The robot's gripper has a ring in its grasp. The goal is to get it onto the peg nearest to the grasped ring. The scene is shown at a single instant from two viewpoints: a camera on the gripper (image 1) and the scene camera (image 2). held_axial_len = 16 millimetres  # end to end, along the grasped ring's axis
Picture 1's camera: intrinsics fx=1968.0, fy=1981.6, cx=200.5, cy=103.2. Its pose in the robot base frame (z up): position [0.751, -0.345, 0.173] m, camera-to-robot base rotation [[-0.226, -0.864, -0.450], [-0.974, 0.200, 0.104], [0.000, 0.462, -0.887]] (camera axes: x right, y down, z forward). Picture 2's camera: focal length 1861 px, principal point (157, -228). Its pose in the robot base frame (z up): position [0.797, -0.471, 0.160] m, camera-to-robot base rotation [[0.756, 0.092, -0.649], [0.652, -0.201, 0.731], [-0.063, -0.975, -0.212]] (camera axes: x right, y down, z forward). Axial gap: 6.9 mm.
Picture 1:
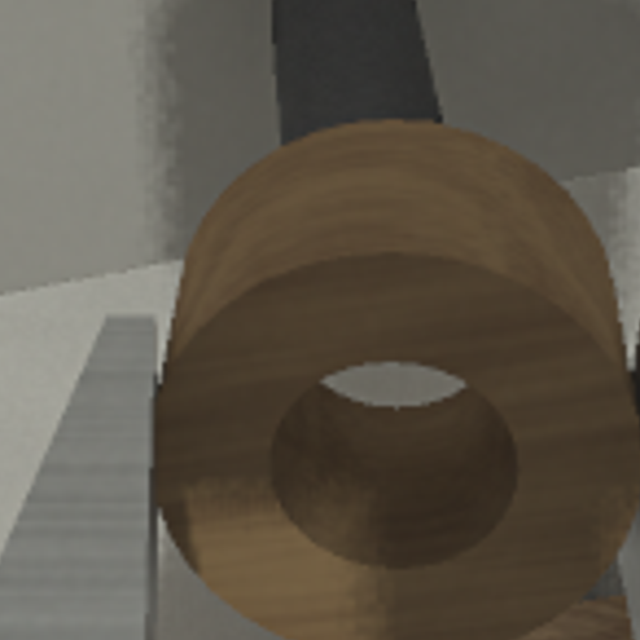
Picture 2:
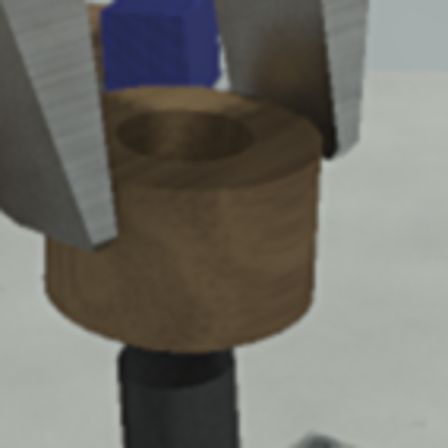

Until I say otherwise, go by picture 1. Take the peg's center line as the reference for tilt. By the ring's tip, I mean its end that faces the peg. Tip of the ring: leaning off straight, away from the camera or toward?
Away

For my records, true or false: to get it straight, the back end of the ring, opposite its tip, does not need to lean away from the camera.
False

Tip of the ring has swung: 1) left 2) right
2

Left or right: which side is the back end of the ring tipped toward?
Left

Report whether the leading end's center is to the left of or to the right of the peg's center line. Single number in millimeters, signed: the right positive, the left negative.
0.4

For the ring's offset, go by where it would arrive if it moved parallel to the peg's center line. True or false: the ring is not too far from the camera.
True

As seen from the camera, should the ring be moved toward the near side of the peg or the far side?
far
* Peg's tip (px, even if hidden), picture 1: (383, 276)
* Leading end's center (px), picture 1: (394, 314)
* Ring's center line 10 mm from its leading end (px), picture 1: (393, 403)
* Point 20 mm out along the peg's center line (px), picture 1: (411, 463)
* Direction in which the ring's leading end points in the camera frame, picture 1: [0.09, -0.43, 0.90]
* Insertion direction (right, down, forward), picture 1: [0.00, -0.46, 0.89]
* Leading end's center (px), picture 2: (178, 286)
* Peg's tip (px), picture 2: (174, 341)
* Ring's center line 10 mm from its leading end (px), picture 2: (182, 194)
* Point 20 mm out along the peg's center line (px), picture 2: (162, 162)
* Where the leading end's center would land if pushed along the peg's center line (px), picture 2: (182, 347)
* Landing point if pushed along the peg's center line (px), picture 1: (385, 256)

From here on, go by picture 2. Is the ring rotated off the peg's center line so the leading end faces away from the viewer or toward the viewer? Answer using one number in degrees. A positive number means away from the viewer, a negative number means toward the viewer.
-1

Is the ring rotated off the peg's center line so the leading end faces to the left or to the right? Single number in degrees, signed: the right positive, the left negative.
-6

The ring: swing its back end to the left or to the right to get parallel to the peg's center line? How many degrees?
6° left
